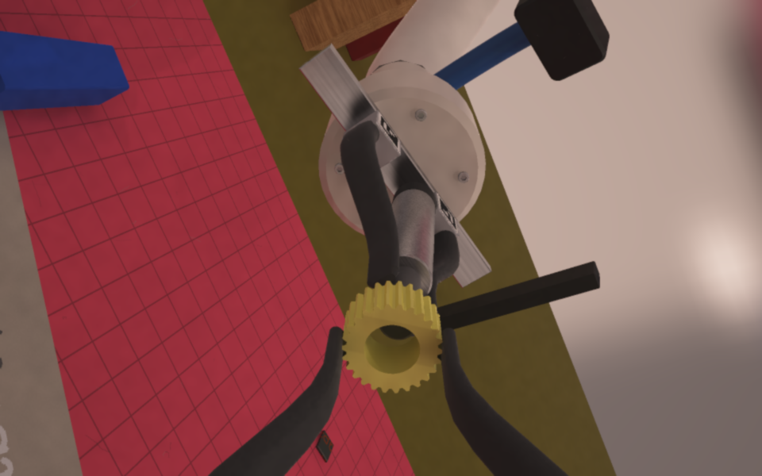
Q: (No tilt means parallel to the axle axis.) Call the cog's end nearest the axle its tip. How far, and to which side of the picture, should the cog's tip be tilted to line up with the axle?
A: 4° to the right

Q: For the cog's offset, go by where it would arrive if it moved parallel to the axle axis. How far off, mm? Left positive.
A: 1.5 mm

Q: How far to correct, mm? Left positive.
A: -1.5 mm

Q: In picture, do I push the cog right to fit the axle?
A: Yes
